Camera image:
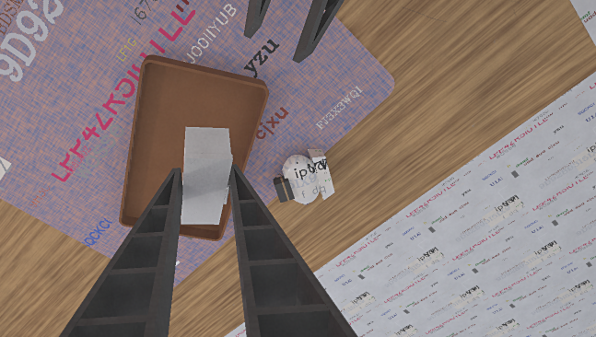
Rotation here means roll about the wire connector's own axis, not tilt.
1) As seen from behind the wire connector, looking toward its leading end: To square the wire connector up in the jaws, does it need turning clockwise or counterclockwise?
Counterclockwise
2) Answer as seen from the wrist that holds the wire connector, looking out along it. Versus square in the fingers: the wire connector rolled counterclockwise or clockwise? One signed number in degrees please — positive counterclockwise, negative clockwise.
-8.5
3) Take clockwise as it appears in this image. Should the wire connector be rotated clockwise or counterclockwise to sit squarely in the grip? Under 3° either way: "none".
Counterclockwise
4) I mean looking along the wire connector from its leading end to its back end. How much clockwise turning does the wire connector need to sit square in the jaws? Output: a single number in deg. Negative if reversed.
8.5
